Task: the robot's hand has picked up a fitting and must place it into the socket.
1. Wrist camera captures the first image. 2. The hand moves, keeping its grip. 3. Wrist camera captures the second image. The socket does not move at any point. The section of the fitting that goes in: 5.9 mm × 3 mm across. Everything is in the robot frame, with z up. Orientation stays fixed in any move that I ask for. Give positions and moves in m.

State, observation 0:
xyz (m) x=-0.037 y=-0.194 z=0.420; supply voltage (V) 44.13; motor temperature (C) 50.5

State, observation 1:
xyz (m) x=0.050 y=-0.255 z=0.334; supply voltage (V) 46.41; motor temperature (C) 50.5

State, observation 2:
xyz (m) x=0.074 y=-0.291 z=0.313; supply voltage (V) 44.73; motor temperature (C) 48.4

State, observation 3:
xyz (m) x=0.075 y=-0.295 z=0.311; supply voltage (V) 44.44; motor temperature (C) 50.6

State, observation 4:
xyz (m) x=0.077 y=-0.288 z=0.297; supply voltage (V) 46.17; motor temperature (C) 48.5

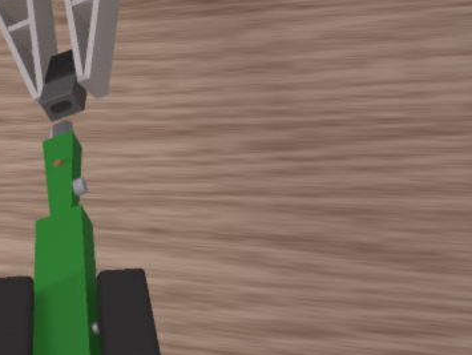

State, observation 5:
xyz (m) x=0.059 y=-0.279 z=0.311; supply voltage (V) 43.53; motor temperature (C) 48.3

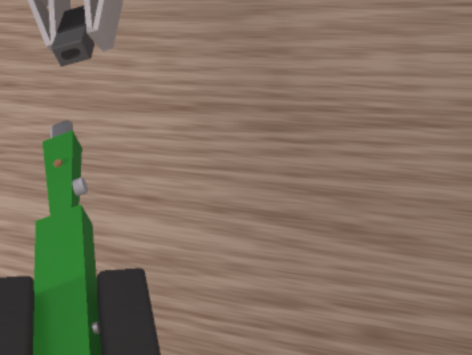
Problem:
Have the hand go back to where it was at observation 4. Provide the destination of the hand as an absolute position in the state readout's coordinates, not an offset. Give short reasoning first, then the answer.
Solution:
Now at x=0.059 y=-0.279 z=0.311
Move by x=0.018 y=-0.009 z=-0.014
x: 0.059 + 0.018 = 0.077
y: -0.279 - 0.009 = -0.288
z: 0.311 - 0.014 = 0.297
Answer: x=0.077 y=-0.288 z=0.297
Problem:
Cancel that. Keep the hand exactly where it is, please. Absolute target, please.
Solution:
x=0.059 y=-0.279 z=0.311
